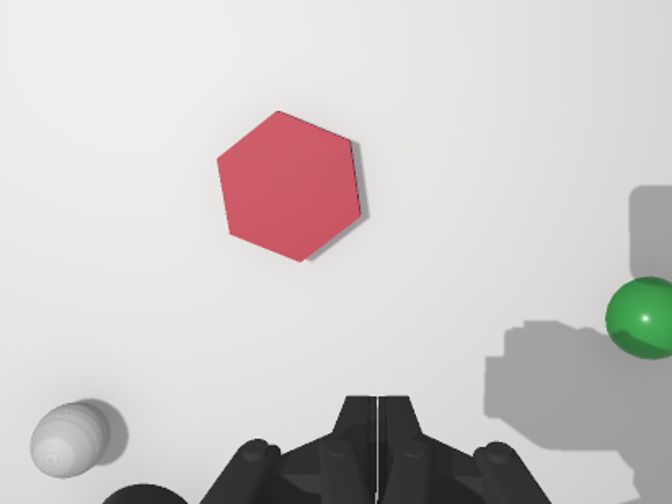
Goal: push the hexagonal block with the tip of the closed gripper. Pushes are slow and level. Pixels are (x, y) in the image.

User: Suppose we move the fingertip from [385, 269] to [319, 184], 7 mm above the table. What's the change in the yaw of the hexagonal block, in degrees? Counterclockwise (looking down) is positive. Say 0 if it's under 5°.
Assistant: 26

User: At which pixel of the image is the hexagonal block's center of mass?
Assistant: [290, 186]
